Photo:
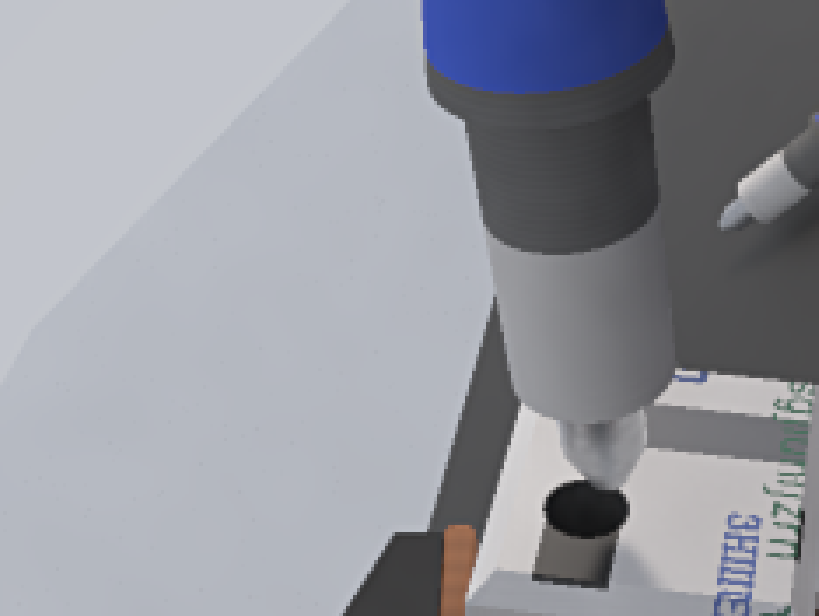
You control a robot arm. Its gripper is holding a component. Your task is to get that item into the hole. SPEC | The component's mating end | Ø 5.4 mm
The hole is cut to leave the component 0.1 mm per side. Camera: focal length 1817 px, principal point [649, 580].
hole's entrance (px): [586, 508]
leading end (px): [609, 477]
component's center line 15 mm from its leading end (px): [582, 284]
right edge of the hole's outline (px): [630, 509]
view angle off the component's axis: 48°
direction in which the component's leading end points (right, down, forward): [0.09, 0.70, 0.71]
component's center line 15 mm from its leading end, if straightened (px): [614, 285]
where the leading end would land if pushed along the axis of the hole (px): [608, 511]
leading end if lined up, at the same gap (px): [587, 474]

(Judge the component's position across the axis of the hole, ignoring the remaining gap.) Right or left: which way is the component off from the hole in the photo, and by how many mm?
Right, 1 mm

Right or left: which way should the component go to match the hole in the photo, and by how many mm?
Left, 1 mm

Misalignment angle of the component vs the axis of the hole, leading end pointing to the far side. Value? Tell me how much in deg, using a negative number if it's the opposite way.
-1

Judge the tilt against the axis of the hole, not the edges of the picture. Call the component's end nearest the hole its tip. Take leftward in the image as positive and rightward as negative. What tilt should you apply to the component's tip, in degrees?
7°
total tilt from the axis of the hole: 7°
